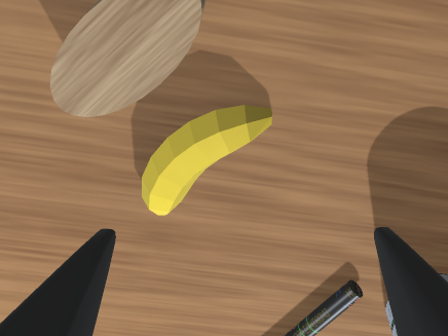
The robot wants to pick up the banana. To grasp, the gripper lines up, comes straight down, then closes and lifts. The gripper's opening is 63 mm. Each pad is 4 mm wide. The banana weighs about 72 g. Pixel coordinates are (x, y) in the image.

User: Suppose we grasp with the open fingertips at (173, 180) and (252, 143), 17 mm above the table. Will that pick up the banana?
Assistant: No
